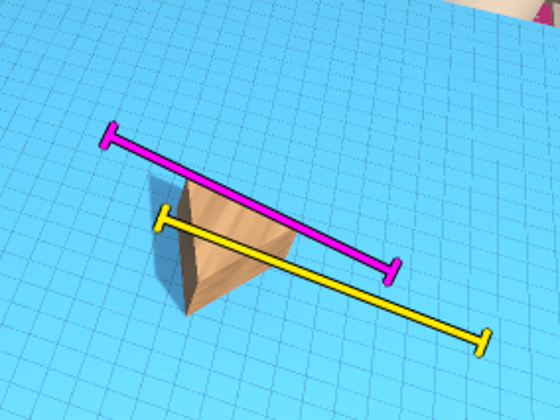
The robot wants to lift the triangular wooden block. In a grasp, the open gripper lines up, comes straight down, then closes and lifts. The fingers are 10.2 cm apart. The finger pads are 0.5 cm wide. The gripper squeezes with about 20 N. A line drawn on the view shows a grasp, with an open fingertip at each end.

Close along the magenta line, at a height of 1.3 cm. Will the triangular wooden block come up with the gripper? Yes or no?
No
